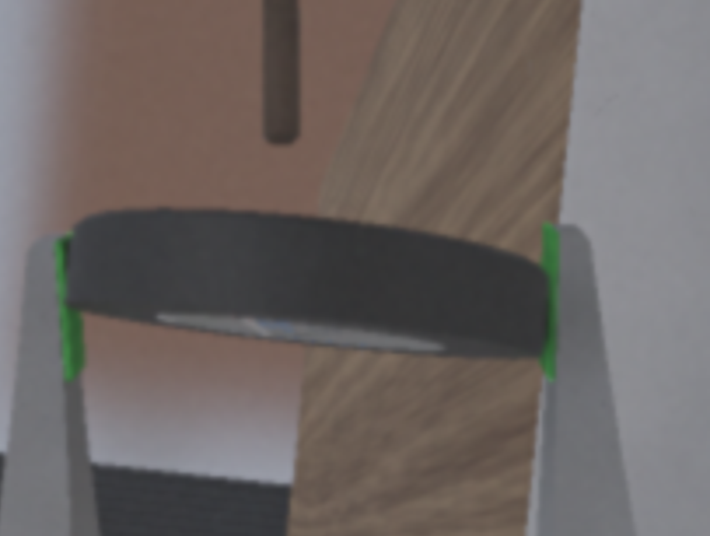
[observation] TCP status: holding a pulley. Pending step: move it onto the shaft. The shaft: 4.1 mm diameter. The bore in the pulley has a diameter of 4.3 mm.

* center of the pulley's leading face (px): [308, 252]
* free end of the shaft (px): [281, 142]
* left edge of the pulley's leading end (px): [77, 228]
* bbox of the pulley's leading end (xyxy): [75, 206, 550, 285]
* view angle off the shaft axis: 77°
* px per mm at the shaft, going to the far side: 2.2
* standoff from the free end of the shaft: 10.5 mm
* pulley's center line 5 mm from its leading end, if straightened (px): [309, 295]
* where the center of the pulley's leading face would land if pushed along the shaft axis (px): [308, 163]
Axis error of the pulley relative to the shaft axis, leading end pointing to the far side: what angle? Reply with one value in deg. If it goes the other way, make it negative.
0
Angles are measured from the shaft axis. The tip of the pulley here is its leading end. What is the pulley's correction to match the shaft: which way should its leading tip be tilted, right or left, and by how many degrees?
Left, 6 degrees
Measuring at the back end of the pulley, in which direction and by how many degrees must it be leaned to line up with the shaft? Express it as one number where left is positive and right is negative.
-6°
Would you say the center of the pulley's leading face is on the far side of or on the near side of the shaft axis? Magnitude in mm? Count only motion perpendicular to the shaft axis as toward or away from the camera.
10.3 mm to the far side
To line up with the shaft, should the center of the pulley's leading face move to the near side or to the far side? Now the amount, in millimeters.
10.3 mm to the near side
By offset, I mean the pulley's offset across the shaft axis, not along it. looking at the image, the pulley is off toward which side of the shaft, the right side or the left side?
the right side
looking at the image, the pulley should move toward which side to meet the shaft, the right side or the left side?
the left side
